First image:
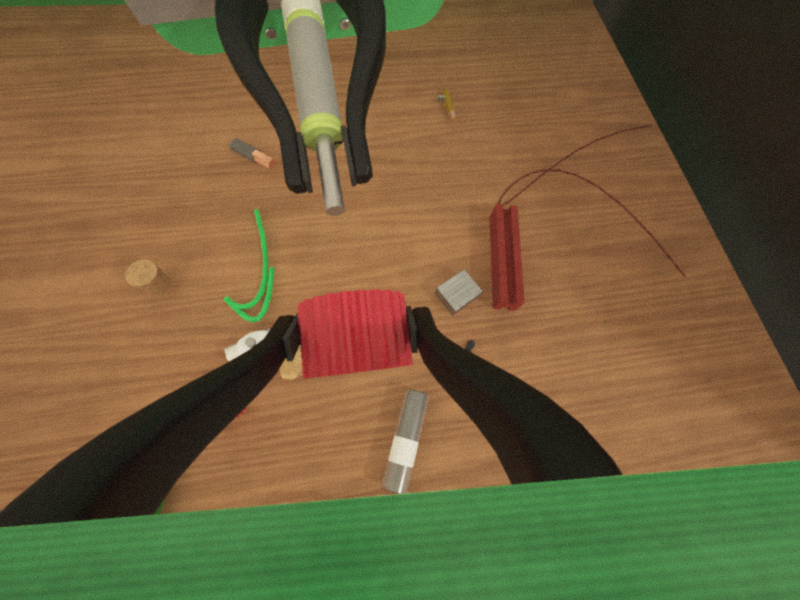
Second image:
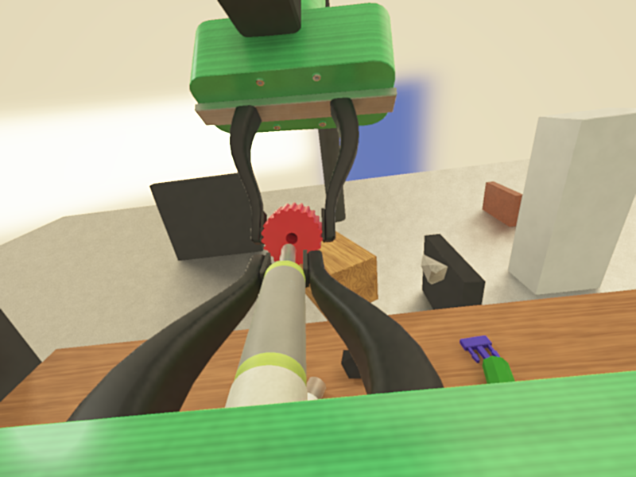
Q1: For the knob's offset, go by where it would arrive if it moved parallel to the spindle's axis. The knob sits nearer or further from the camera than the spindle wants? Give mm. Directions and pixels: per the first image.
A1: Further, 4.4 mm.
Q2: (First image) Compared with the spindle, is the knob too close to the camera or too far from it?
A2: Too far
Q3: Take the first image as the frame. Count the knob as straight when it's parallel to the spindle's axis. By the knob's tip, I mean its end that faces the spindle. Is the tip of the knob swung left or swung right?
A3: It's swung right.
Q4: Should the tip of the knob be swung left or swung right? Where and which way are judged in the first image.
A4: It should be swung left.
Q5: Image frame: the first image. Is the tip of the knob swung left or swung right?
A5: It's swung right.
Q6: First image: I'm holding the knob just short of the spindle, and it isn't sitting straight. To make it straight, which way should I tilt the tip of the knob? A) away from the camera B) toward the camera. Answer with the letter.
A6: A
